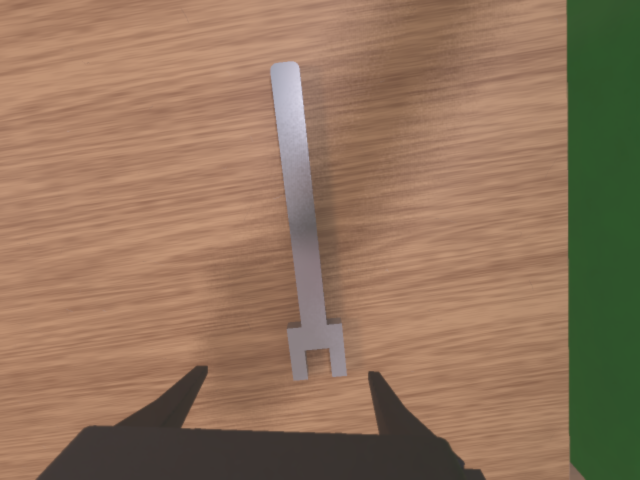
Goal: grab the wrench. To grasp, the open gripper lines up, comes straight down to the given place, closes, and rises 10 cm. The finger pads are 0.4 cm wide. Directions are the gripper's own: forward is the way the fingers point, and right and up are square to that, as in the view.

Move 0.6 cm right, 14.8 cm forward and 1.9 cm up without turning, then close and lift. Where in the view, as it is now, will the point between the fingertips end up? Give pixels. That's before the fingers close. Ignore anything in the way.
[311, 250]

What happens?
The fingers miss it, and close on air.

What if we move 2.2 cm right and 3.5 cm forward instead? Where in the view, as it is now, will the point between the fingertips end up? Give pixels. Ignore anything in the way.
[336, 334]

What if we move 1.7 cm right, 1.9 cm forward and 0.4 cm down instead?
[328, 357]

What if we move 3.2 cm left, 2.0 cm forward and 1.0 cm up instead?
[224, 325]

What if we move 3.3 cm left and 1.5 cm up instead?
[207, 334]
